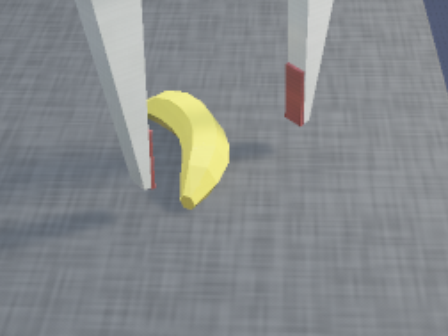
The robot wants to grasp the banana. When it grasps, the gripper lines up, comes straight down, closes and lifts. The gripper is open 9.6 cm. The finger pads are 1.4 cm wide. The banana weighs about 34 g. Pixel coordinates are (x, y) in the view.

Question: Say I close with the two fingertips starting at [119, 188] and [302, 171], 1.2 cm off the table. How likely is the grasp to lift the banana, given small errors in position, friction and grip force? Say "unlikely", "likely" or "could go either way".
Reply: could go either way
